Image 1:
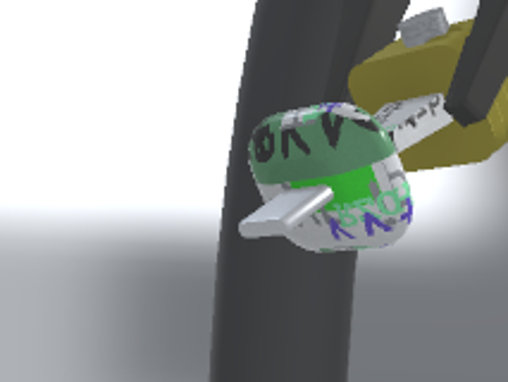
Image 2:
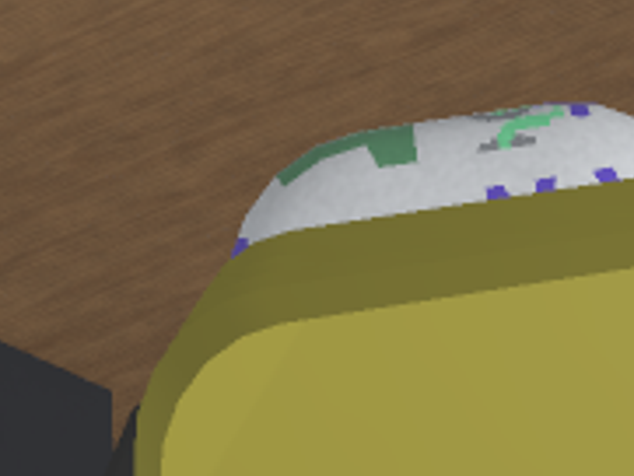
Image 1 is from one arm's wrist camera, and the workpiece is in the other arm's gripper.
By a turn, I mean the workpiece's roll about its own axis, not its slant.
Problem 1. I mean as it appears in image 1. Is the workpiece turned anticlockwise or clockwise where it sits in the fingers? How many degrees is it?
5° clockwise
